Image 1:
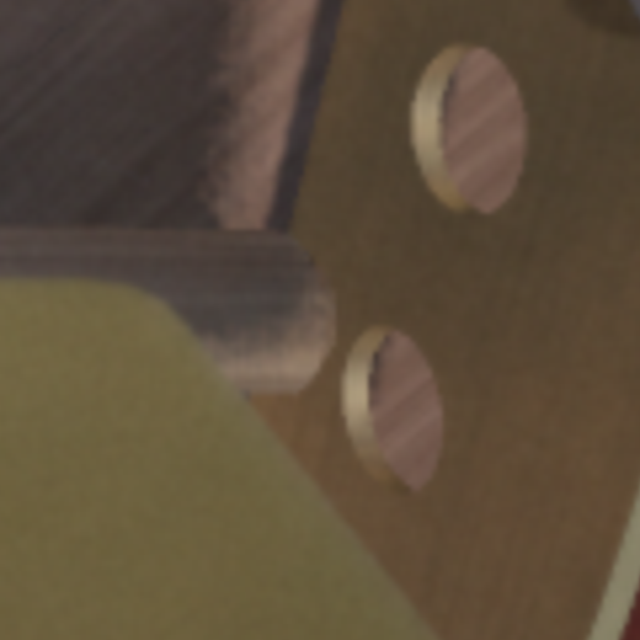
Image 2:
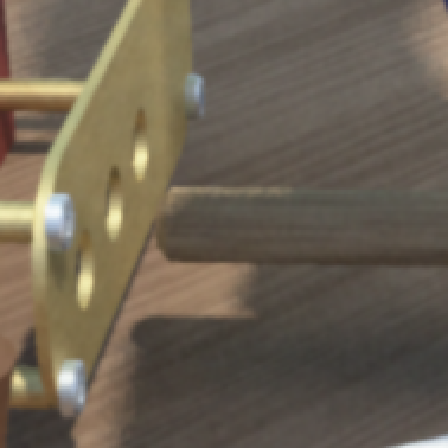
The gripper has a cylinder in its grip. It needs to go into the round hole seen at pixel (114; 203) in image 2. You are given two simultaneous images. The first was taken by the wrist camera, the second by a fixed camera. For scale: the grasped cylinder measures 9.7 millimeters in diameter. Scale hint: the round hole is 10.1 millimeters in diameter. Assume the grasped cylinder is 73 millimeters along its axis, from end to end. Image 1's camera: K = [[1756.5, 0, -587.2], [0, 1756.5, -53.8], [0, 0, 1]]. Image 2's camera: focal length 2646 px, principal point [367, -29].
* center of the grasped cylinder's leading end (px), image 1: [304, 311]
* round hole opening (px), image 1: [390, 408]
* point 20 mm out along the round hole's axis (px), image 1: [80, 406]
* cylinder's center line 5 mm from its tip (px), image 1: [225, 310]
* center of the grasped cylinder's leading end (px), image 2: [159, 224]
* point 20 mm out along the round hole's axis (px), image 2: [263, 205]
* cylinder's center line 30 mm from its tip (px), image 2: [390, 228]
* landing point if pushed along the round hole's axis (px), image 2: [103, 223]
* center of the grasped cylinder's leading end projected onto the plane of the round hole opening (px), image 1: [422, 312]
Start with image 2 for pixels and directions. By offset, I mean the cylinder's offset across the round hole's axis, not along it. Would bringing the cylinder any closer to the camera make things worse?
Yes
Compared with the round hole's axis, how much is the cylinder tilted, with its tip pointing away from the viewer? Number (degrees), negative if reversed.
0
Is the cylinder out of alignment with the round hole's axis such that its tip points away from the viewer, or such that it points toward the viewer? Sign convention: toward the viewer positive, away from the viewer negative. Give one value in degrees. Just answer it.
0
